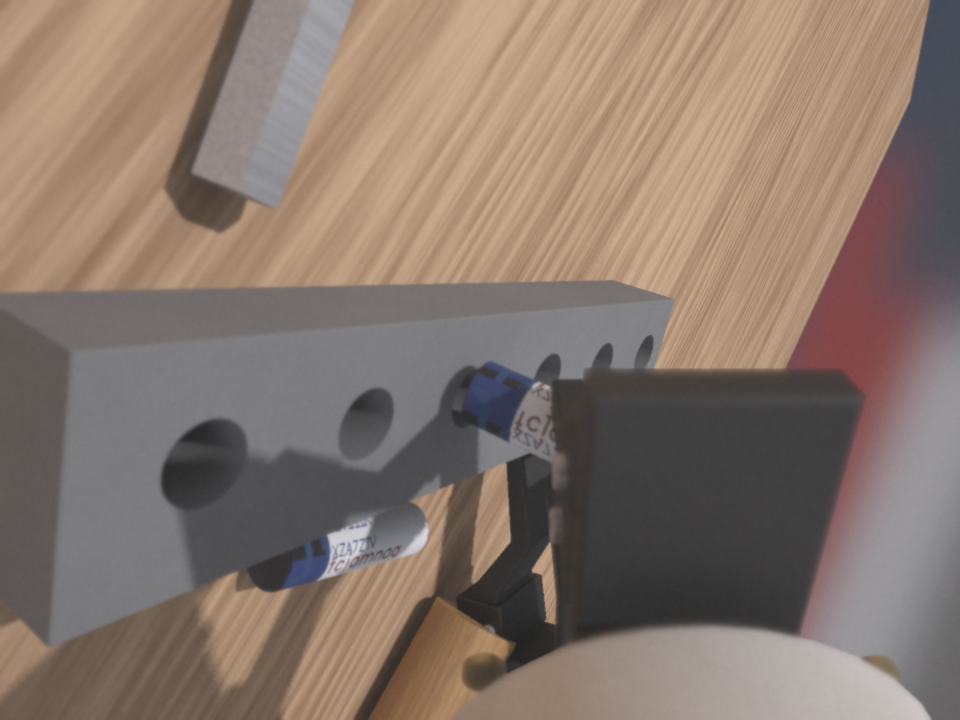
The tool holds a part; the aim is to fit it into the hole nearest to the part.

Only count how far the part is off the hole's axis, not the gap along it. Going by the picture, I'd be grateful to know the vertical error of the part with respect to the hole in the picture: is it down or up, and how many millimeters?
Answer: Up, 2 mm
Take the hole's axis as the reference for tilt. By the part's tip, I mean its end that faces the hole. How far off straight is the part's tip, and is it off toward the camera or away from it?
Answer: 12°, toward the camera
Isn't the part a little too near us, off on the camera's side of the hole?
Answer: Yes
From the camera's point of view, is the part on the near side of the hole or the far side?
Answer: The near side.
